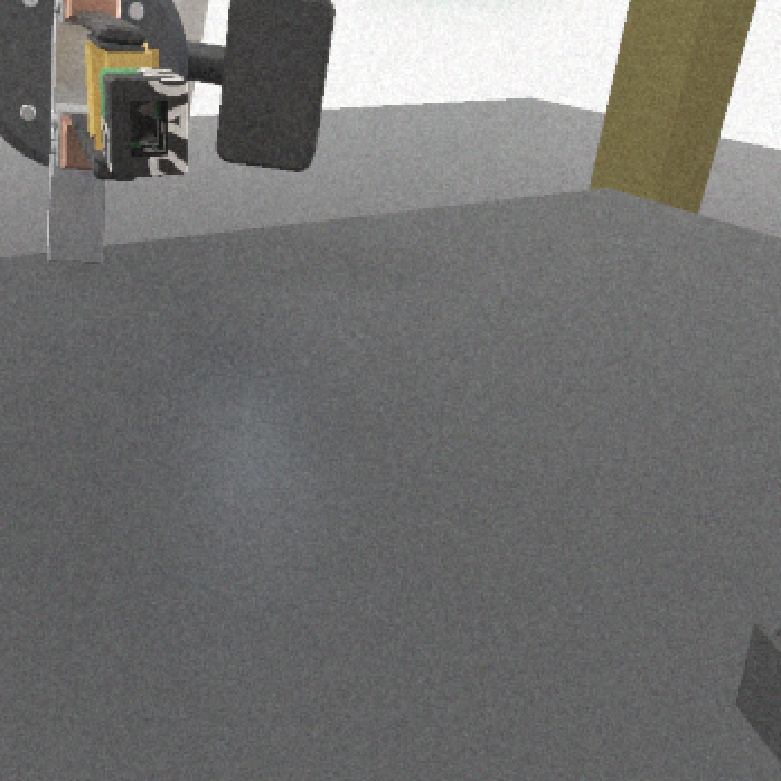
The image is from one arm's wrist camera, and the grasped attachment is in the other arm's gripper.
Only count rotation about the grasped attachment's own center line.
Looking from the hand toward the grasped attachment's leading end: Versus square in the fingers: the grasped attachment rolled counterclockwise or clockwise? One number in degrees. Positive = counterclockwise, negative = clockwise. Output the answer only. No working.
-5

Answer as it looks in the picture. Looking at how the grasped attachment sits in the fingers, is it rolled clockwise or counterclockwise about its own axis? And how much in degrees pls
5° counterclockwise
